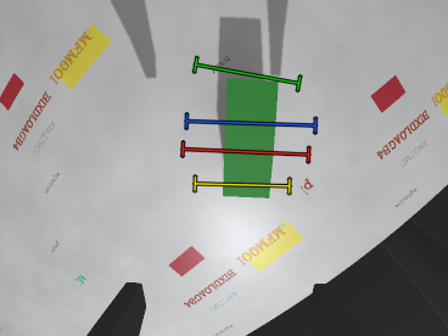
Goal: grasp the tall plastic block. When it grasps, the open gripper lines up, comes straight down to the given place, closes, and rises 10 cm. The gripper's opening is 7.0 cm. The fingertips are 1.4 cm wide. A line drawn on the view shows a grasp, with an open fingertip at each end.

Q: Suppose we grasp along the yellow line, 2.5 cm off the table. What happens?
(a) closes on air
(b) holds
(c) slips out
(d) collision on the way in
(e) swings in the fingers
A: b
